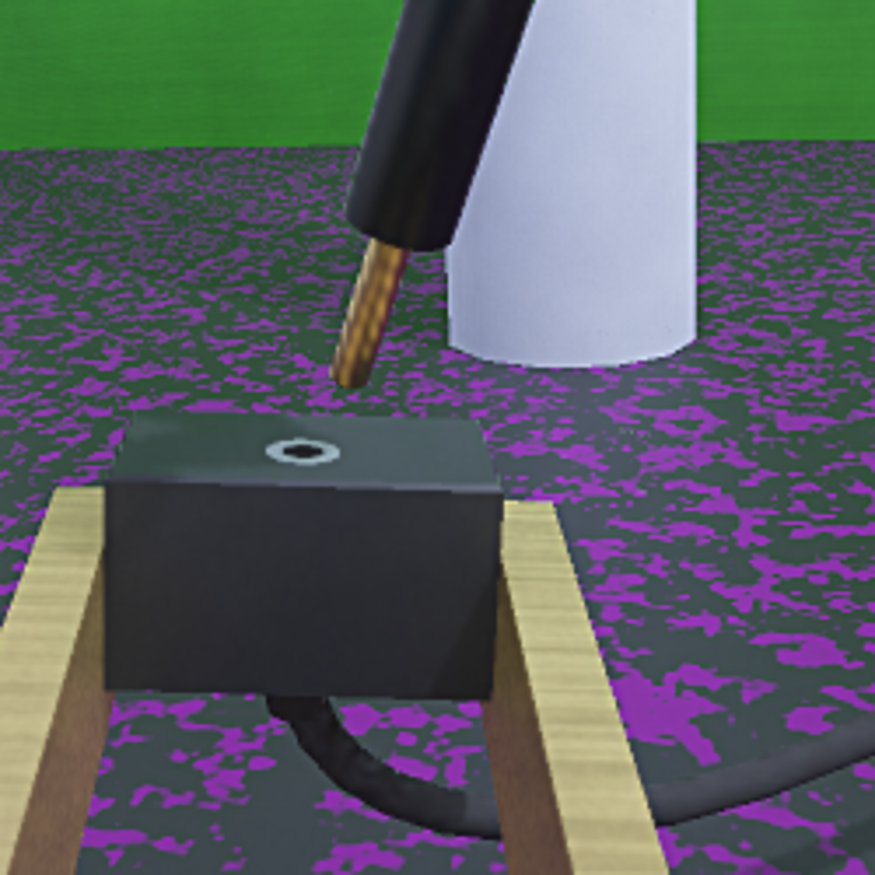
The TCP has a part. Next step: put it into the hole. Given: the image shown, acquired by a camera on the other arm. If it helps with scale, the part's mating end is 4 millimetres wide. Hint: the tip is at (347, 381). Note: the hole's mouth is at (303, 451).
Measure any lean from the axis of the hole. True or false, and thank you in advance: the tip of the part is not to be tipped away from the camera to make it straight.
True
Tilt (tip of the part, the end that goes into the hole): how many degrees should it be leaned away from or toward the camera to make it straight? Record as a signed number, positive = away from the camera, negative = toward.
-17°
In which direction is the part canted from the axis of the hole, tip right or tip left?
left
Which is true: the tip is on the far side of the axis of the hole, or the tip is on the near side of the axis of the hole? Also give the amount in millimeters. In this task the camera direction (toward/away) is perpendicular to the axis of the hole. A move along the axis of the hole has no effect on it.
far side, 0.7 mm
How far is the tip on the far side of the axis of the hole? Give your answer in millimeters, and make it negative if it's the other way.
+0.7
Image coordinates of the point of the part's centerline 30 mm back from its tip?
(436, 103)
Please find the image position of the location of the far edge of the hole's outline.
(303, 445)
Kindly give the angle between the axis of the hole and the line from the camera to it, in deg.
72°
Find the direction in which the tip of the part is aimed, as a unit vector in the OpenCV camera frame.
[-0.25, 0.84, 0.48]
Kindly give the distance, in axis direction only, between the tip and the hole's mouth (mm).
7.2 mm
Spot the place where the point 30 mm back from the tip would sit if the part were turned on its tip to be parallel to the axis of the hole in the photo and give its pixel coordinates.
(358, 71)
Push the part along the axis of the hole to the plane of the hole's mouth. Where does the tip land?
(344, 451)
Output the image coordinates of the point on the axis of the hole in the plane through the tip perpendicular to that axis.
(305, 381)
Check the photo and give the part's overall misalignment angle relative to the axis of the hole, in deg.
22°
